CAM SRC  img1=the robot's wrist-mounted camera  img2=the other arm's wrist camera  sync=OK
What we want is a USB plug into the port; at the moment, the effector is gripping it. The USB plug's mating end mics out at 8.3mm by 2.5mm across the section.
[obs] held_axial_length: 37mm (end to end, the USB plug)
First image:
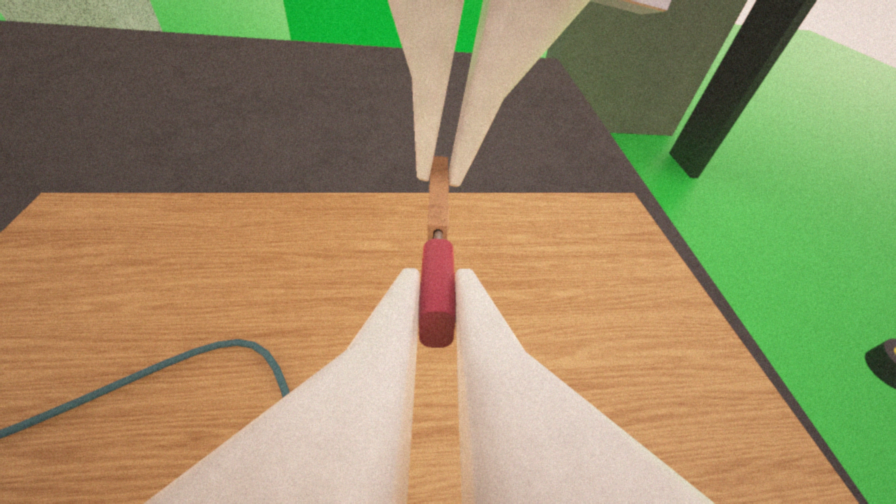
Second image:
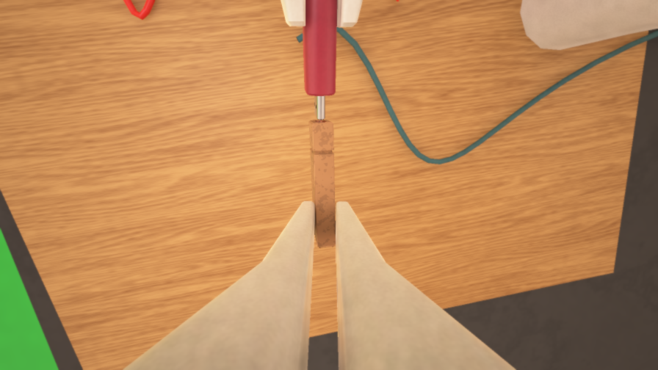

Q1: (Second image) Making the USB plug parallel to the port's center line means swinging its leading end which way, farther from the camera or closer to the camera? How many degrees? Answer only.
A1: 12° closer
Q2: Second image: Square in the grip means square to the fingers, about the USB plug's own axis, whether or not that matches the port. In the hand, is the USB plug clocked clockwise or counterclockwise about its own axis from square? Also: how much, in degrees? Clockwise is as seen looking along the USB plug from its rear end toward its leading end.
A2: 2° clockwise
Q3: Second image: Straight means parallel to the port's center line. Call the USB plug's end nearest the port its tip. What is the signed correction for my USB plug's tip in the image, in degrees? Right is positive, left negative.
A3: 2°
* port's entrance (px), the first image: (437, 240)
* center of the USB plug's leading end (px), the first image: (438, 243)
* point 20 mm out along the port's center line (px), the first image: (436, 291)
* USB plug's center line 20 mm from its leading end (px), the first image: (437, 283)
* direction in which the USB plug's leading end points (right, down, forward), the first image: [-0.01, -0.52, 0.85]
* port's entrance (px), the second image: (320, 121)
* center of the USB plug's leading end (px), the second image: (319, 116)
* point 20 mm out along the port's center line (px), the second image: (317, 49)
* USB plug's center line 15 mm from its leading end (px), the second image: (319, 62)
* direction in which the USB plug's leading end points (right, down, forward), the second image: [-0.01, 0.88, 0.48]
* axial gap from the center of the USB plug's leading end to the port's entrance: 1.4 mm
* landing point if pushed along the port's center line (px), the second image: (319, 121)
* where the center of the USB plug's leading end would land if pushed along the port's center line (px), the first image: (438, 239)
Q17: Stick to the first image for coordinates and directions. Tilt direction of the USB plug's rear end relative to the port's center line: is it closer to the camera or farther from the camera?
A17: closer
